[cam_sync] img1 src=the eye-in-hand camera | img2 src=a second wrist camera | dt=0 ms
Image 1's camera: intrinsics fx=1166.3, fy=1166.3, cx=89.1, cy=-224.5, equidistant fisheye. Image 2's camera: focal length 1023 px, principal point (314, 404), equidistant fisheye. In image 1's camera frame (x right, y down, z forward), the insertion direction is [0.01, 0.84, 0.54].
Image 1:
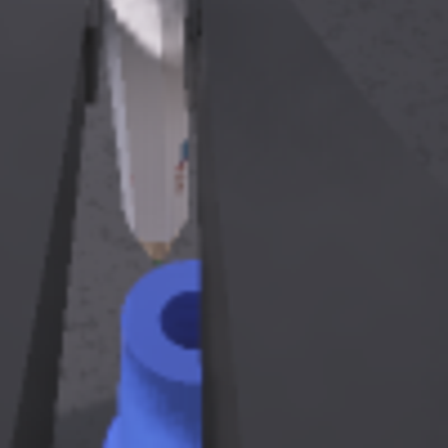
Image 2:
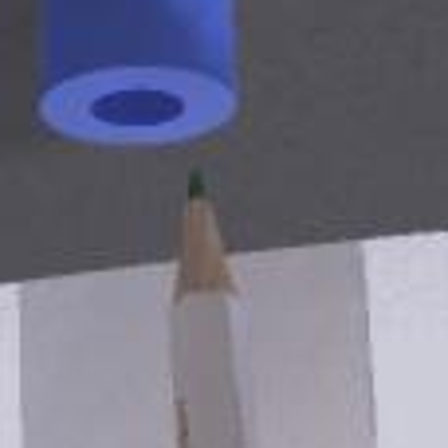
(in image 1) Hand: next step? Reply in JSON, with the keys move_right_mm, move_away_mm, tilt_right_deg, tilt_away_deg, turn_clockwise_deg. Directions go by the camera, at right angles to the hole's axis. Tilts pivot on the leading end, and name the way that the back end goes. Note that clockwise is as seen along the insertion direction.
{"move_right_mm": 5.7, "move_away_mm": -5.4, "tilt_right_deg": 2, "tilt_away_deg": 12, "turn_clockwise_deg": 0}
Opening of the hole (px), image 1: (195, 319)
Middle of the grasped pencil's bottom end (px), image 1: (158, 263)
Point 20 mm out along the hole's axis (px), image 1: (205, 237)
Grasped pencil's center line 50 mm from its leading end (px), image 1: (148, 75)
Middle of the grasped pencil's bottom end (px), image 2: (195, 171)
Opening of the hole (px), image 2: (137, 108)
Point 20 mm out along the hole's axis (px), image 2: (141, 299)
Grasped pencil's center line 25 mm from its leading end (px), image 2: (214, 396)
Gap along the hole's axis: 5.2 mm
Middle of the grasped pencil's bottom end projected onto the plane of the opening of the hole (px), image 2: (193, 126)
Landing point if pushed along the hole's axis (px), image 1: (157, 283)
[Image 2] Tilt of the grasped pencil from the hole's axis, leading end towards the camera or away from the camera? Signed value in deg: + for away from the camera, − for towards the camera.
12
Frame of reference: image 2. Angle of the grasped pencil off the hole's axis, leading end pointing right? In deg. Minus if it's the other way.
-2
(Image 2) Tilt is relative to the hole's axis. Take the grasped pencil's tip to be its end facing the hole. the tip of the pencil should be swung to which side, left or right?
right
